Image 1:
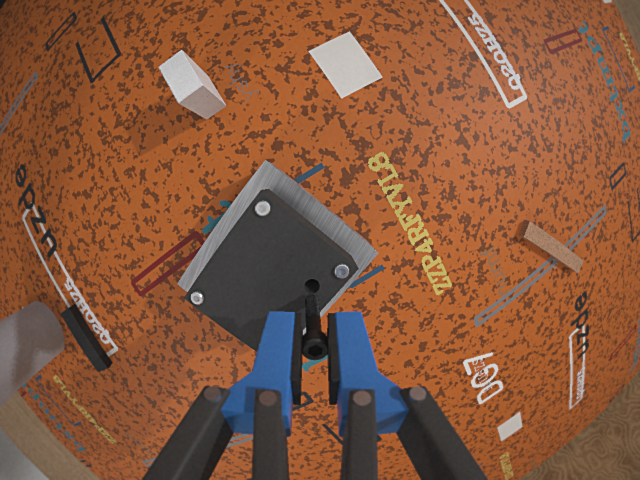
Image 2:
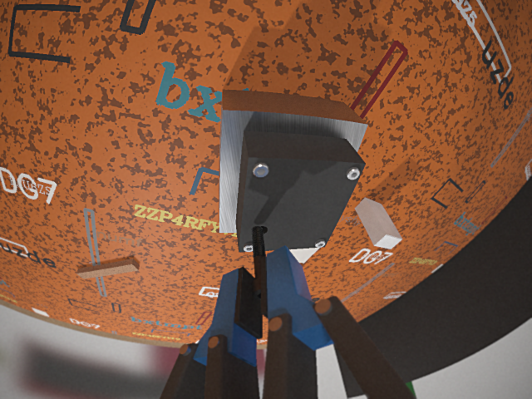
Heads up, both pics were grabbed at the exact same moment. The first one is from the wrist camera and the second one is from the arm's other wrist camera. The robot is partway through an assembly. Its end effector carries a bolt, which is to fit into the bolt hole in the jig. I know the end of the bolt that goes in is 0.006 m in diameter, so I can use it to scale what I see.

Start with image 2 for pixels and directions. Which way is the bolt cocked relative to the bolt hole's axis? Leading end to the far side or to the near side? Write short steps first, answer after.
If it were straight, the bolt would be seen about 51° from end-on
It's seen about 47° from end-on
Its back end leans 51 - 47 = 4° to the near side, so its leading end points to the far side
Answer: far side

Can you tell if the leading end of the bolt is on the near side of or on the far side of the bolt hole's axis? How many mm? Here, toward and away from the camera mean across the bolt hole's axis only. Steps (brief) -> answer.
Image 2: leading end at (257, 229), bolt hole at (261, 230)
Image 1: leading end at (311, 299), bolt hole at (312, 286)
Let g be the gap along the axis, d the offset away from image 2's camera, and s the offset to the right in image 2
s ≈ -2.1 mm
In image 2 it looks -0.8 mm out along the axis: 0.78 g + 0.62 d + 0.01 s = -0.8
In image 1 it looks 5.8 mm out along the axis: 0.35 g - 0.83 d - 0.43 s = 5.8
Solving: g = 2.8 mm, d = -4.7 mm
Answer: near side, 4.7 mm

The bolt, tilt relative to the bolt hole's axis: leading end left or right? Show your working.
Leading end at (257, 229)
20 mm back along its center line: (260, 262)
If it were straight, that would be at (262, 263)
The difference has a component of 2.5 px left
At about 2.22 px/mm, that's 2.5 / 2.22 = 1.1 mm
Its back end leans asin(1.1 / 20) = 3° that way, so its leading end points right
Answer: right
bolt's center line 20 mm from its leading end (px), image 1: (313, 323)
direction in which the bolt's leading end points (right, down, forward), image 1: [-0.04, -0.31, 0.95]
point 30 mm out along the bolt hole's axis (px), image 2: (270, 281)
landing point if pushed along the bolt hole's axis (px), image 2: (256, 225)
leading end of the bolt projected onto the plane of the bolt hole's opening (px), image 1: (311, 296)
